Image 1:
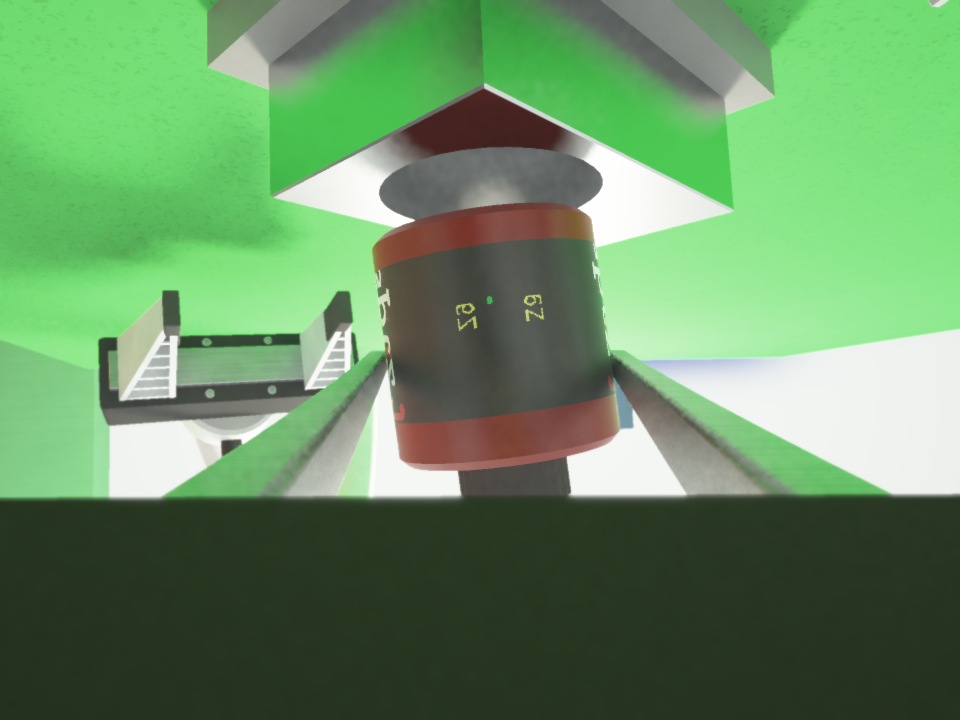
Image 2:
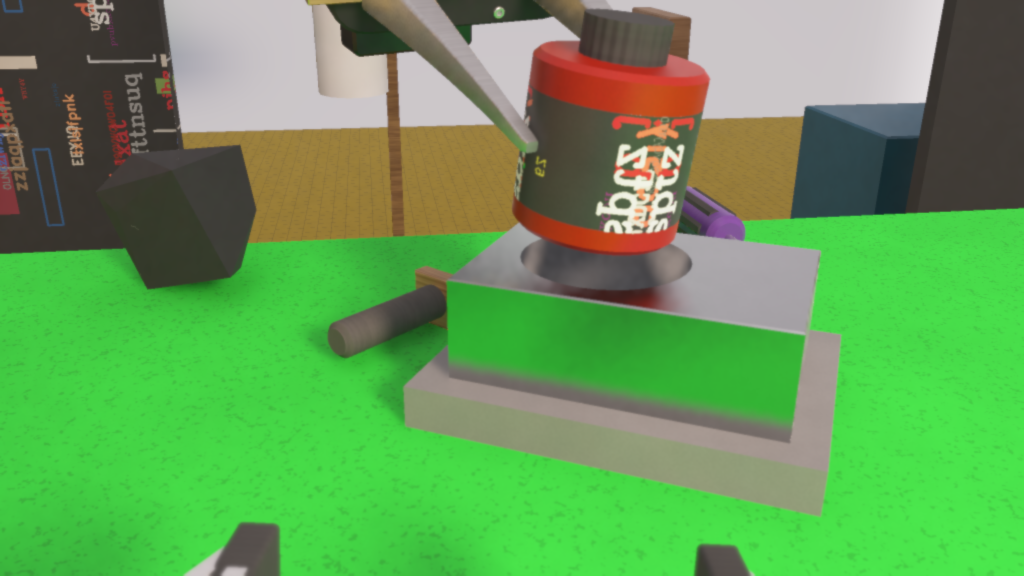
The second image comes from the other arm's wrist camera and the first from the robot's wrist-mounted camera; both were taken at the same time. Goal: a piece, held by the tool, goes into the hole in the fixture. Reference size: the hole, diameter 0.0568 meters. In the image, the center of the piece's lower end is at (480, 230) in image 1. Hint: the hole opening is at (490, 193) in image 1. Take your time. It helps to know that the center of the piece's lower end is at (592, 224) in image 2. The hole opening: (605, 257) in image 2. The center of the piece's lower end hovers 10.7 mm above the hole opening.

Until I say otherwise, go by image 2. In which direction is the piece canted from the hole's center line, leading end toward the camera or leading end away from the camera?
Away
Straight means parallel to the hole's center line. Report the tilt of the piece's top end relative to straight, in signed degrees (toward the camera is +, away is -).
+2°
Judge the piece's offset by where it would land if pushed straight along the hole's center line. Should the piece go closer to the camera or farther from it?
Closer
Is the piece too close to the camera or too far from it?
Too far
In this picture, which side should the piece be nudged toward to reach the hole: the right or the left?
It should be nudged toward the right.
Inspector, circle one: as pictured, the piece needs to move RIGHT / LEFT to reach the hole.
Right
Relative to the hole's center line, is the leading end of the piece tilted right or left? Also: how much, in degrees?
7° left
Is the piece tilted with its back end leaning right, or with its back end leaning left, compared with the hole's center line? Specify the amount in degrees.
7° right
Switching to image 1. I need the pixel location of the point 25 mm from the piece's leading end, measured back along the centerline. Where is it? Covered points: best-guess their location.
(494, 330)
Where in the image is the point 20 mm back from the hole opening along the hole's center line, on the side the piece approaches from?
(494, 270)
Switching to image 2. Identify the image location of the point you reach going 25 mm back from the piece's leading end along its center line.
(605, 151)
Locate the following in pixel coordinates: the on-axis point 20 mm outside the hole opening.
(608, 199)
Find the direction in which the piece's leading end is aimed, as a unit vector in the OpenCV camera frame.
[-0.13, 0.90, 0.42]
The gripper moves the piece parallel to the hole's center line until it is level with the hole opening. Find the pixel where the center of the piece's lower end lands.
(591, 255)
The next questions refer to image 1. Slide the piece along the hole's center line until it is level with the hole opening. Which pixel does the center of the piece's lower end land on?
(478, 188)
